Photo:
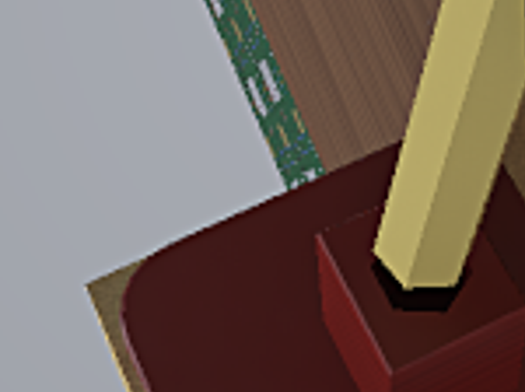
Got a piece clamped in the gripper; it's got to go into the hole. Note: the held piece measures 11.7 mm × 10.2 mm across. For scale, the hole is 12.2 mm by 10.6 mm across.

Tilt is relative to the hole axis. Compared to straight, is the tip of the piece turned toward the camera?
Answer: Yes

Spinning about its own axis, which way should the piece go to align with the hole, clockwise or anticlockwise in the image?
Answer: It should go clockwise.

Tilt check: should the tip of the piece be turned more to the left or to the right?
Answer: right

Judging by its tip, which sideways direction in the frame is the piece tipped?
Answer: Left

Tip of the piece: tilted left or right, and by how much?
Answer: Left by 9°
